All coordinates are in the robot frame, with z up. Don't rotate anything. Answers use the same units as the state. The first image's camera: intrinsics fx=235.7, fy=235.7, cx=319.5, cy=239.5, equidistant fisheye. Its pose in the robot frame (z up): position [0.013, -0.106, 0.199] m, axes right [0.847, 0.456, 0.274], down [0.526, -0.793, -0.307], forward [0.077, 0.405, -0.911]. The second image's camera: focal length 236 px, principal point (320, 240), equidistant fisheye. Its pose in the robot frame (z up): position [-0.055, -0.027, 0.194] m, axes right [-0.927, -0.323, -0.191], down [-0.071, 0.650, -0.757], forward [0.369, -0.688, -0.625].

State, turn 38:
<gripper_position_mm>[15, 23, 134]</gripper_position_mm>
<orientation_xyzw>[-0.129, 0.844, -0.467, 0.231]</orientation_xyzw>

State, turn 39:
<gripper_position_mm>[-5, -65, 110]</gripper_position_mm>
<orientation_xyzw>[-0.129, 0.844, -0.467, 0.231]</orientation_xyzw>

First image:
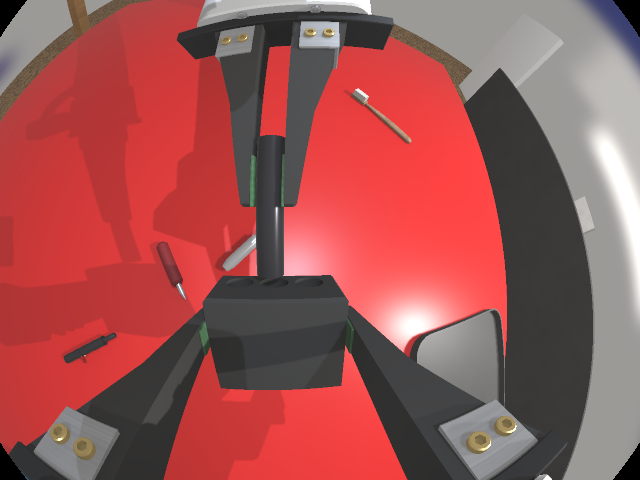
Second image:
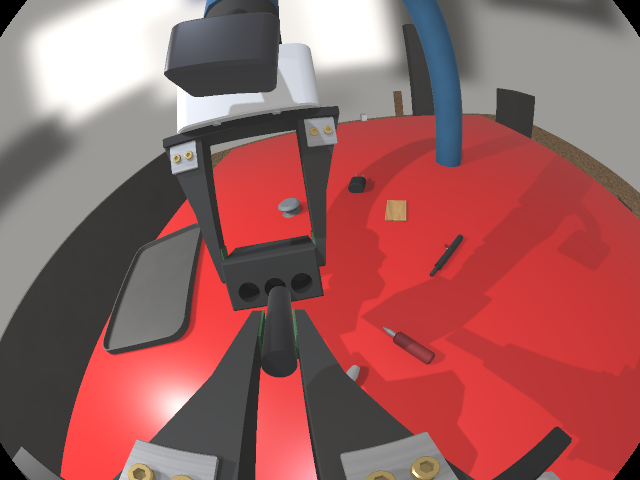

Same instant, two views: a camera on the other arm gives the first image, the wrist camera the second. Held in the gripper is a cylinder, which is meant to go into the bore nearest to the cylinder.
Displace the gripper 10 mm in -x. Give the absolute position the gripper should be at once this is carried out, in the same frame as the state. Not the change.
[-15, -65, 110]
